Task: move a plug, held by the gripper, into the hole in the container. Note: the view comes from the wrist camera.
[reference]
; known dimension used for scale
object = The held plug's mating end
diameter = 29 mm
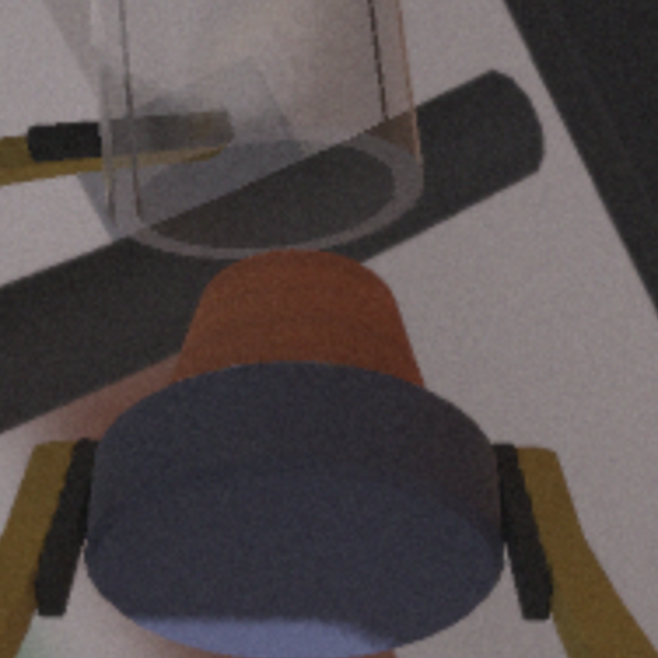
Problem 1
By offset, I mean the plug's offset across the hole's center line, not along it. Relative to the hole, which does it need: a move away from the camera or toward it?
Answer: away

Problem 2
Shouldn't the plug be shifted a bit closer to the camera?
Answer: No

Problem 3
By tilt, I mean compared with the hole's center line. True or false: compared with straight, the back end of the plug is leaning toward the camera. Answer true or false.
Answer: true

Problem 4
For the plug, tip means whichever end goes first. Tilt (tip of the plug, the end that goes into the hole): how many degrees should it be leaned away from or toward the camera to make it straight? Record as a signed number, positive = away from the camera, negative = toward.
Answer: -20°

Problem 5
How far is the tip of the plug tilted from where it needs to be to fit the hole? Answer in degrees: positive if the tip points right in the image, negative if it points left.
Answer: +6°

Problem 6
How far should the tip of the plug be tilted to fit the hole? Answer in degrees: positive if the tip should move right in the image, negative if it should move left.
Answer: -6°

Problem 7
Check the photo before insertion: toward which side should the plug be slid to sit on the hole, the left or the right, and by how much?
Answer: The left, 2.1 mm

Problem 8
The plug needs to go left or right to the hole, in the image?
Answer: Left
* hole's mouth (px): (266, 199)
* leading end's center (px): (298, 314)
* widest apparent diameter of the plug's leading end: 198 px
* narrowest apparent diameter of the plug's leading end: 123 px
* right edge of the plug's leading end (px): (397, 312)
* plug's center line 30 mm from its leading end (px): (295, 557)
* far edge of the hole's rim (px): (272, 247)
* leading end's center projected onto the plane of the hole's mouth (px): (284, 190)
